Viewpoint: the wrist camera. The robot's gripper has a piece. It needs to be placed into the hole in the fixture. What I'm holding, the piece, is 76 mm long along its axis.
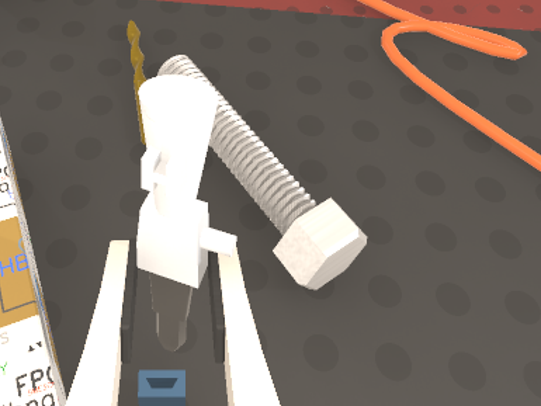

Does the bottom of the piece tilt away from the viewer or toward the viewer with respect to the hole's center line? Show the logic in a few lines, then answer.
If it were straight, the piece would be seen about 20° from end-on
It's seen about 33° from end-on
Its upper end leans 33 - 20 = 13° away from the viewer, so its bottom points toward the viewer
Answer: Toward
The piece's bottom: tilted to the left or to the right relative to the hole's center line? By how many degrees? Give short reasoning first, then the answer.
Bottom at (169, 348)
50 mm back along its center line: (174, 199)
If it were straight, that would be at (168, 248)
The difference has a component of 8.0 px to the right
At about 5.08 px/mm, that's 8.0 / 5.08 = 1.6 mm
Its upper end leans asin(1.6 / 50) = 2° that way, so its bottom points to the left
Answer: 2° left
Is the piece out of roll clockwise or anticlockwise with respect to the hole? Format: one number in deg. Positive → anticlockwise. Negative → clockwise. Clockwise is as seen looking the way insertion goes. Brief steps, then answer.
Across its bottom, its midline runs from (163, 346) to (175, 351)
Matched to the hole, that would run from (162, 348) to (175, 348)
So it's rolled about 21° clockwise
Answer: -21
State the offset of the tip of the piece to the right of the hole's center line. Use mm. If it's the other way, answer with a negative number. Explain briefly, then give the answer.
Bottom at (169, 348), hole at (161, 383)
Gap along the axis ≈ 22.4 mm
Pushed straight in, it lands at (169, 380)
Its miss has a component of 7.7 px to the right
Scale that way ≈ 3.76 px/mm
Offset = 7.7 / 3.76 = 2.0 mm
Answer: 2.0
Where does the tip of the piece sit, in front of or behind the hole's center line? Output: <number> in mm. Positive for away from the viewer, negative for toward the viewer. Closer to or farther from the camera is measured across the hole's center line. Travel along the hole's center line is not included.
0.5
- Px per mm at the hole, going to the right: 3.8
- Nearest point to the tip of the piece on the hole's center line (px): (160, 351)
